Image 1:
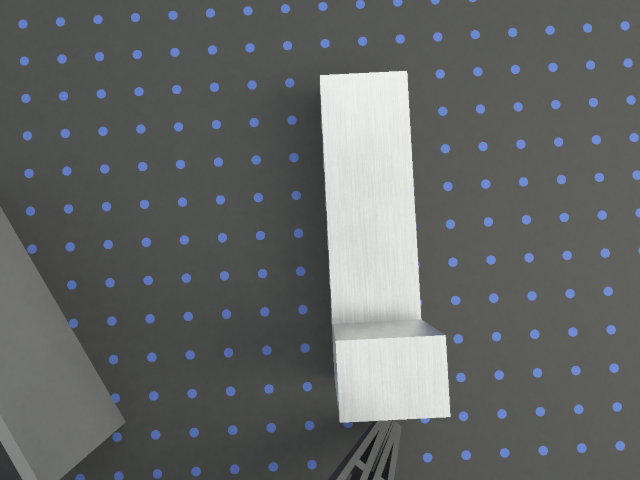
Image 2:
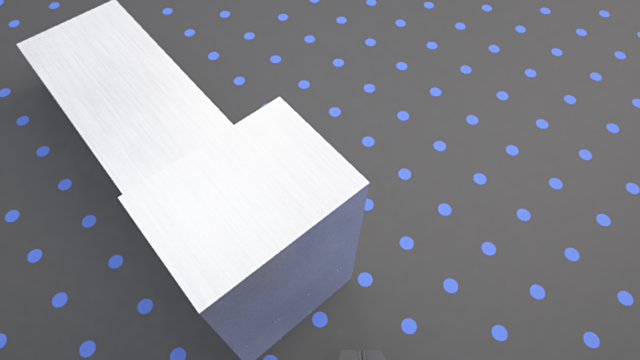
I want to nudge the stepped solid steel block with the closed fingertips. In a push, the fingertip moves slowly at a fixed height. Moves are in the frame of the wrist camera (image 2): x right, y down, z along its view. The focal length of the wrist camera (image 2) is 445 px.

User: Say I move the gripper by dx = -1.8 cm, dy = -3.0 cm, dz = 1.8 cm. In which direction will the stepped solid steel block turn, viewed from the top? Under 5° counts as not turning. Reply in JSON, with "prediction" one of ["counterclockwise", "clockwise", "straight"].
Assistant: {"prediction": "counterclockwise"}
